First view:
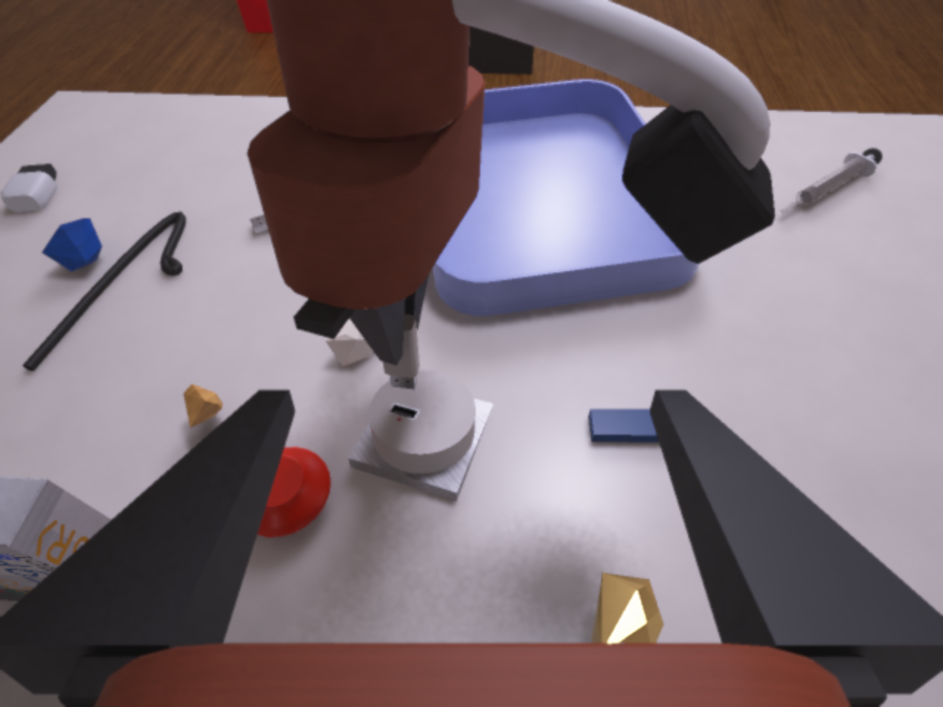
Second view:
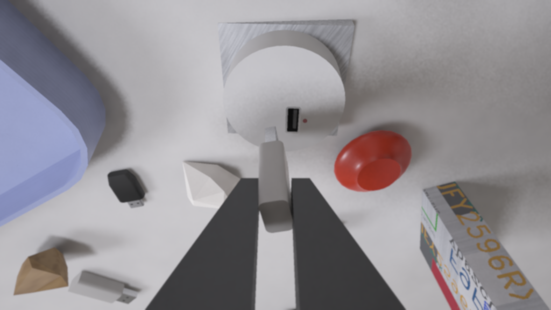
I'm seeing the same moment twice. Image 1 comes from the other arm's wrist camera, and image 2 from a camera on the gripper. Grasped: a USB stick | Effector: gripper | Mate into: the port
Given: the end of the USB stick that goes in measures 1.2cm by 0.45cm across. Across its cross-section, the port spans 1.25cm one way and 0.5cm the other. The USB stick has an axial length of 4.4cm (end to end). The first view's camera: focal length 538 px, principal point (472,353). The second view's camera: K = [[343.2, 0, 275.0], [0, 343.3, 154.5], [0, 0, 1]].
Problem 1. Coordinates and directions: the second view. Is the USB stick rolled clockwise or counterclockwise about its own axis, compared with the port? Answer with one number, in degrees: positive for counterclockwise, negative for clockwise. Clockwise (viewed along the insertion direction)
+11
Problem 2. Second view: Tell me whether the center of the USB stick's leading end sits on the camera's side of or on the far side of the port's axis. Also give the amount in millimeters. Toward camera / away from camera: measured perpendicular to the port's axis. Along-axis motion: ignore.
3 mm to the far side
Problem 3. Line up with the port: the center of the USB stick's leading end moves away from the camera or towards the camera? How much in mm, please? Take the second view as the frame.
3 mm towards
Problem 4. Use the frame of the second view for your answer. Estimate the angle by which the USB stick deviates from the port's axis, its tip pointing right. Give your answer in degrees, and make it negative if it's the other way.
-3
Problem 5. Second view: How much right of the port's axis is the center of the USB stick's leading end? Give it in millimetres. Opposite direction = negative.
-9
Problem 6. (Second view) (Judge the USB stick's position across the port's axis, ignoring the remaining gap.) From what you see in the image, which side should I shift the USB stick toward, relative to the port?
The right
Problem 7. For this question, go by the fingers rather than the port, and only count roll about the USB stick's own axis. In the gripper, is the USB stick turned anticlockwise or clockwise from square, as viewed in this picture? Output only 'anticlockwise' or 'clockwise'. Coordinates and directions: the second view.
anticlockwise
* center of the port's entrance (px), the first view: (404,411)
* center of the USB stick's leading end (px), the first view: (404,384)
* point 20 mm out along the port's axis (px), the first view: (401,384)
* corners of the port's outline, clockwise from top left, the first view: (394,404), (418,411), (413,418), (390,411)
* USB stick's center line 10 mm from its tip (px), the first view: (402,371)
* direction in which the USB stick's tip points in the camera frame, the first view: [-0.02, 0.66, 0.75]
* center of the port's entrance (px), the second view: (292,120)
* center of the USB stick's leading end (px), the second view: (272,138)
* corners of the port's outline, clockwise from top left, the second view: (287,108), (299,108), (297,131), (286,131)
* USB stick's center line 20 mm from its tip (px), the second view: (274,169)
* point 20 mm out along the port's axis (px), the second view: (293,149)
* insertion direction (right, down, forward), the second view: [0.02, -0.64, 0.76]
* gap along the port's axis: 9 mm
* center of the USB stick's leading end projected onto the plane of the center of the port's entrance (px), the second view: (273,125)
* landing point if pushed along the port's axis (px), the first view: (405,397)
